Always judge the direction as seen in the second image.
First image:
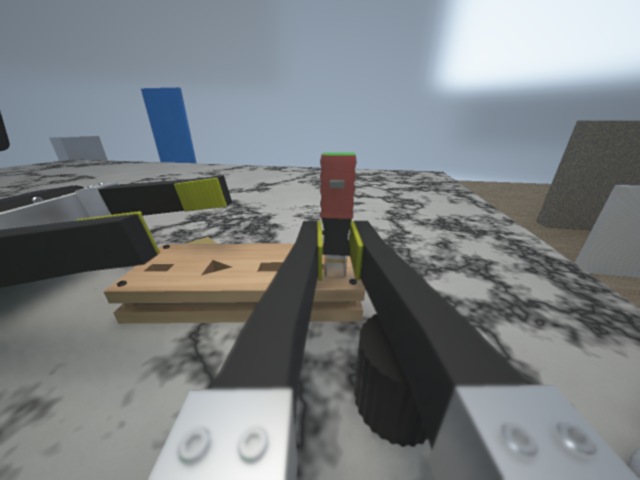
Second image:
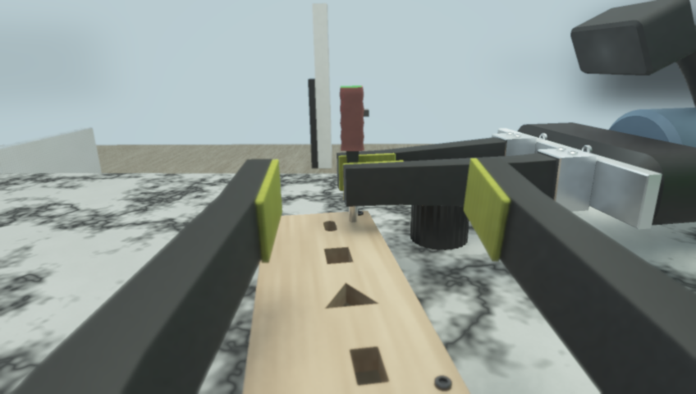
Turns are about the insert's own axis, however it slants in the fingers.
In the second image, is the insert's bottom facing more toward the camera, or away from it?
away

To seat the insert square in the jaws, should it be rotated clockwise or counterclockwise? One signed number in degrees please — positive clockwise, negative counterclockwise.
-7.9
